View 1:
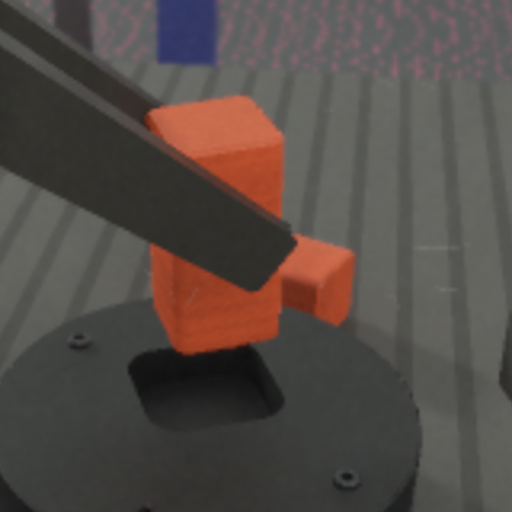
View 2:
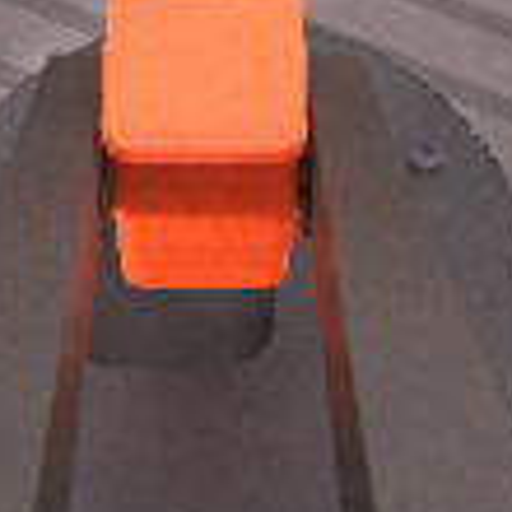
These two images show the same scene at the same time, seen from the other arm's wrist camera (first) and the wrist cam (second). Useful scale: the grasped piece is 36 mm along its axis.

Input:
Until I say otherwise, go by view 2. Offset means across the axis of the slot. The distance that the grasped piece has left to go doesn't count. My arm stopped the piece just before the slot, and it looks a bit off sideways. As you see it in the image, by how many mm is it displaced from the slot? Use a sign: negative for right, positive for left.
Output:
-4.2 mm

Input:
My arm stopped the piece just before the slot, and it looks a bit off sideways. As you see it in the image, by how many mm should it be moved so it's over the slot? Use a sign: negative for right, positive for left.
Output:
+4.2 mm

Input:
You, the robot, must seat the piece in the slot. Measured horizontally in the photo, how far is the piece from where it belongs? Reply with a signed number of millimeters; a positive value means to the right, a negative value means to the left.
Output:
+4.2 mm

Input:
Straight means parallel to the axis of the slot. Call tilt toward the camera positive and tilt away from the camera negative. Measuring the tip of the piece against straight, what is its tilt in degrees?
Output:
-2.3°

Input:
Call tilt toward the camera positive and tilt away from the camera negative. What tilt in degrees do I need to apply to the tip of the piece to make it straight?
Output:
+2.3°
